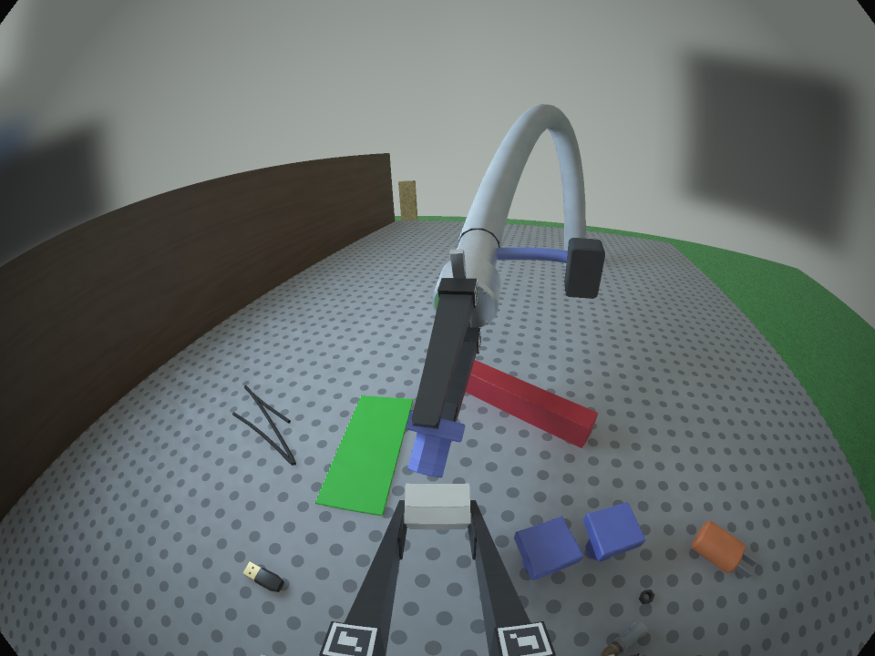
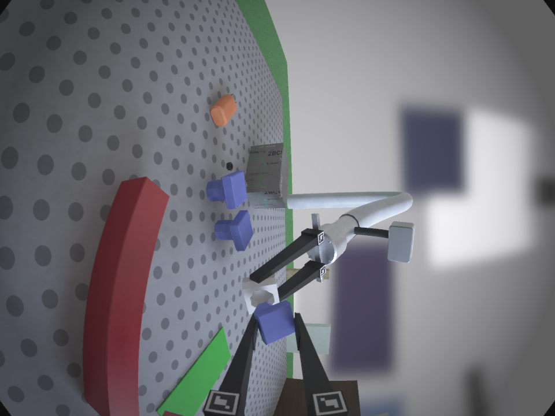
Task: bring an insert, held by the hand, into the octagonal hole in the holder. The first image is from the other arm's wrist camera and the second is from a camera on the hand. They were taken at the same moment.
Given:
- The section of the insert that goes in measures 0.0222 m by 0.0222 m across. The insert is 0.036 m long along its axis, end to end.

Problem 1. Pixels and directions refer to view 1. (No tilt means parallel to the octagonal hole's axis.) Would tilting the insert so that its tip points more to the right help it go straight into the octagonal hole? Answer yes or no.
yes
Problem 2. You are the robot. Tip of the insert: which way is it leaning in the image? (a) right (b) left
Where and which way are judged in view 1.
b
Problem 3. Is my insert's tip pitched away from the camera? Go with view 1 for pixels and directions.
Yes.
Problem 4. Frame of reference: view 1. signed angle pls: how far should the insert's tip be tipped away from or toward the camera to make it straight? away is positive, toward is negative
-21°
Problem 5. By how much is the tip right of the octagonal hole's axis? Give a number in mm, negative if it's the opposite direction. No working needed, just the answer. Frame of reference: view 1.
-8
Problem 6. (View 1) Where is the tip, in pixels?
(425, 473)
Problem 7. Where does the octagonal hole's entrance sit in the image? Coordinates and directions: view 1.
(437, 490)
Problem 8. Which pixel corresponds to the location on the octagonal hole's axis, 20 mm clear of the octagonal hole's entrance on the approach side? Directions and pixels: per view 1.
(437, 460)
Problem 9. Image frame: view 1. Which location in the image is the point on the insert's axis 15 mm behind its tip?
(430, 450)
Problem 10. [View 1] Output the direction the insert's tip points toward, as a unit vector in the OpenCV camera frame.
[-0.24, 0.92, -0.31]
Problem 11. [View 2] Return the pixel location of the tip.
(264, 311)
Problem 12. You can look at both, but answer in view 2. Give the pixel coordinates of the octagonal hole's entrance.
(262, 300)
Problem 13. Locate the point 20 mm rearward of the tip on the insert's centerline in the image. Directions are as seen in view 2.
(271, 318)
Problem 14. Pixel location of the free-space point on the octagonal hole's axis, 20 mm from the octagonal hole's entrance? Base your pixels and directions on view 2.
(263, 311)
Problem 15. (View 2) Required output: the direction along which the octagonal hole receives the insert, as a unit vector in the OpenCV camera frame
[-0.14, -0.22, 0.97]
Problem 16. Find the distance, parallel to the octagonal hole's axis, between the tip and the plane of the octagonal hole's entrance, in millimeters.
11 mm
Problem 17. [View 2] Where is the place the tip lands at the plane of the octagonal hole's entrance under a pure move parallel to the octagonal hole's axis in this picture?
(263, 305)
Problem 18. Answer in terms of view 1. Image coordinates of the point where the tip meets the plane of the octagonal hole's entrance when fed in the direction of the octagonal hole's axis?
(424, 490)
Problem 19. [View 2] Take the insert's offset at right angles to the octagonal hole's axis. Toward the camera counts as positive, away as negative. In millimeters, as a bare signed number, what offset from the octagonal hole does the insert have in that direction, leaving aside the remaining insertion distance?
-8
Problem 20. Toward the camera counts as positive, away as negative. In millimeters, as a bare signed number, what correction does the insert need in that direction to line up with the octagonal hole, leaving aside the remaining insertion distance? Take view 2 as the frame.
8
